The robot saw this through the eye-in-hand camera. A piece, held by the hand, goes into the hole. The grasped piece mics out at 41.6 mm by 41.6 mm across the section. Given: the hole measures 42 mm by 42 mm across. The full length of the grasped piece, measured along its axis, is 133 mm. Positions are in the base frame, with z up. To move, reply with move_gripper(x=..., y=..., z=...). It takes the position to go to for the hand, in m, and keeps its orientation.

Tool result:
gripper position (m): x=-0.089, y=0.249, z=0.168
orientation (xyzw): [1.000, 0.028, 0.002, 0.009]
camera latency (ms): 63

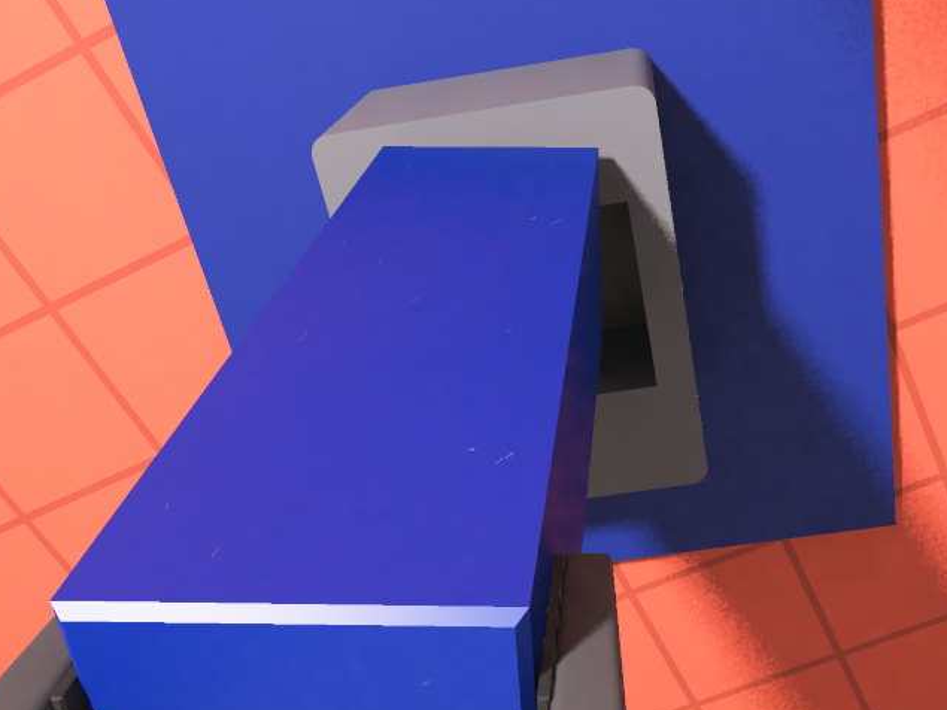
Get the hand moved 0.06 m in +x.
move_gripper(x=-0.029, y=0.249, z=0.168)
